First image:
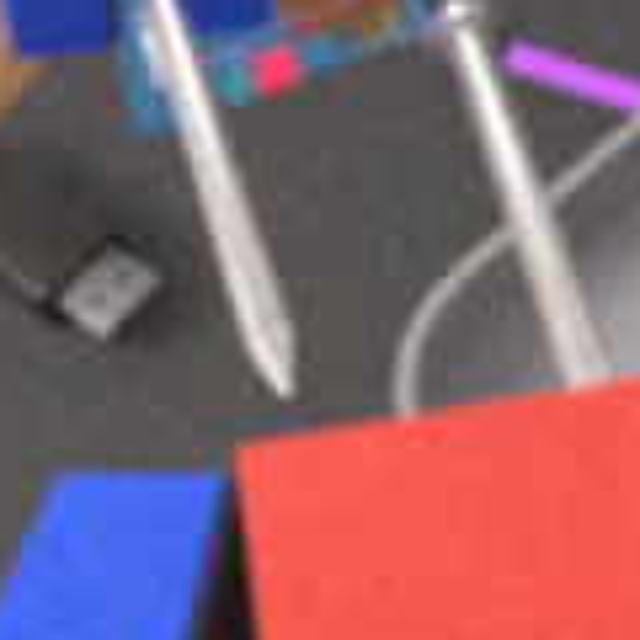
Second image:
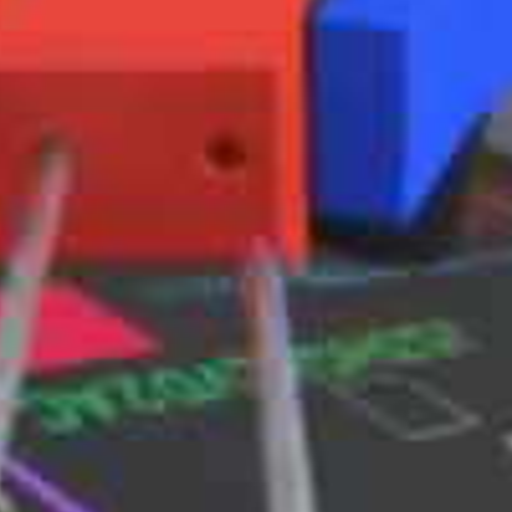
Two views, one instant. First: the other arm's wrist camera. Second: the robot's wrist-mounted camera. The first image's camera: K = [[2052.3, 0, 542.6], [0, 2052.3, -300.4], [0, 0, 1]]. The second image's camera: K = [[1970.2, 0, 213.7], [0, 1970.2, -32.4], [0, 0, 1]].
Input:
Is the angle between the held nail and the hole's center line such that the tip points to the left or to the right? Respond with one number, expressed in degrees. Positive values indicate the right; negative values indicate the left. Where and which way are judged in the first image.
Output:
5.7

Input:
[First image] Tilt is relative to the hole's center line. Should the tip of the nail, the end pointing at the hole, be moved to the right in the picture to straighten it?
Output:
No

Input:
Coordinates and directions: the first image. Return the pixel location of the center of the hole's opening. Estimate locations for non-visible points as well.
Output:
(370, 549)

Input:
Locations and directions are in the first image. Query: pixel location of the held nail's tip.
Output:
(287, 395)

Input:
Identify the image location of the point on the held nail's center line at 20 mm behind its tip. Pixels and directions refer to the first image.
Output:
(214, 165)

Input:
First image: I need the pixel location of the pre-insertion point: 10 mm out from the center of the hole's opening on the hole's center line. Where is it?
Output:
(339, 394)

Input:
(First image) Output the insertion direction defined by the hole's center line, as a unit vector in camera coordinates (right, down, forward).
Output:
[0.23, 0.39, -0.89]

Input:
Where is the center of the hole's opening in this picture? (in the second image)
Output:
(225, 157)

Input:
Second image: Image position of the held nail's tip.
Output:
(256, 237)

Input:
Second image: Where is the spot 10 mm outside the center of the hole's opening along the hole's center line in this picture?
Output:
(218, 233)

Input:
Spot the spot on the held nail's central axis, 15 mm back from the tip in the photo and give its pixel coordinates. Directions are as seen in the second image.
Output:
(273, 376)

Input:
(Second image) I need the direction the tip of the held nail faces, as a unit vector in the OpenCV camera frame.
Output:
[-0.05, -0.43, 0.90]

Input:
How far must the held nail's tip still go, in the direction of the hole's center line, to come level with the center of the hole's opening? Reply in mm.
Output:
11 mm

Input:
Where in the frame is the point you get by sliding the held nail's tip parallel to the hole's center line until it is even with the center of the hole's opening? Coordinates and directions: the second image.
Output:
(260, 156)

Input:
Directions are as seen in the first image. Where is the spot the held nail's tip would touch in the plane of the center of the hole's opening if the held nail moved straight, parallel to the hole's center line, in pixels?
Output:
(315, 559)
